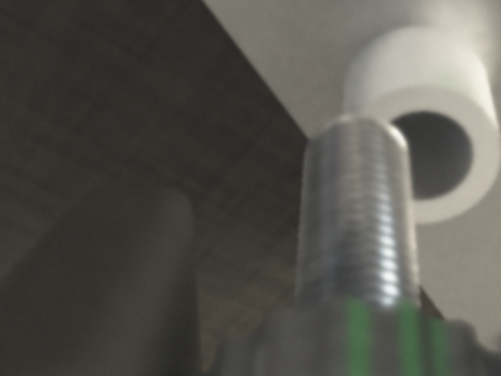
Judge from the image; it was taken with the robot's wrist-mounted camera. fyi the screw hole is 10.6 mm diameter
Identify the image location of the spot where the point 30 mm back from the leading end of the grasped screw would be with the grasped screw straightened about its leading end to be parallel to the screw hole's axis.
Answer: [359, 362]
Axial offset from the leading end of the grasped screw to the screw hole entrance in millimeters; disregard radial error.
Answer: 6.8 mm
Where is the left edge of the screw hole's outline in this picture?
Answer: [370, 159]
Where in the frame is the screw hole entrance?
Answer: [422, 156]
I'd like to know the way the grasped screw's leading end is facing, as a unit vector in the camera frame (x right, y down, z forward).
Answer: [-0.01, -0.56, 0.83]
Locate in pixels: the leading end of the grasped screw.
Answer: [357, 157]
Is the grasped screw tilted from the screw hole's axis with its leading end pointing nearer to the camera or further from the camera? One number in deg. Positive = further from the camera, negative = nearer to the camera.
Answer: 0
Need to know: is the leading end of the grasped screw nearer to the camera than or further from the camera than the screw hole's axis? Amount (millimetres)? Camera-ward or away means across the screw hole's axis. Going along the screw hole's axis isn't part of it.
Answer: Nearer, 4.2 mm
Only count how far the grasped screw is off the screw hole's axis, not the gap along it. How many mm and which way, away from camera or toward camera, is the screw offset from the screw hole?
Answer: 4.2 mm toward the camera.
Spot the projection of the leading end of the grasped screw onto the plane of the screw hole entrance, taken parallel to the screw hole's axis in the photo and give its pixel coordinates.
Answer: [356, 123]
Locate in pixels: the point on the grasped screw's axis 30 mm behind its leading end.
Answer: [357, 361]
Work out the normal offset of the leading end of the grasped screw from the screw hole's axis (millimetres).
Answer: 7.6 mm
